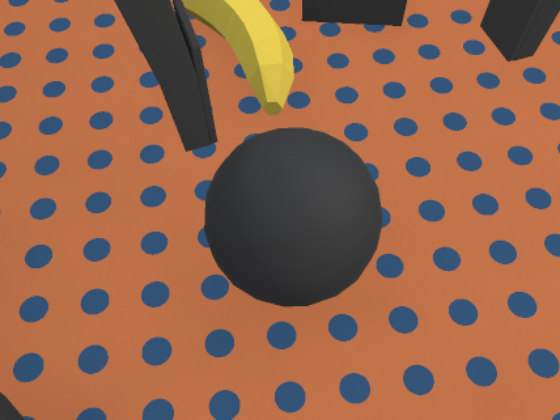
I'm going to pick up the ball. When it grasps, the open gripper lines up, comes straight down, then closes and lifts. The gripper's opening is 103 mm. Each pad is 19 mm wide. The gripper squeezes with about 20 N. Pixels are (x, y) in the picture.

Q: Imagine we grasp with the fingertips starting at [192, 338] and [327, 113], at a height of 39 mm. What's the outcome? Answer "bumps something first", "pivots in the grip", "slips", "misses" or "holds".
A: holds
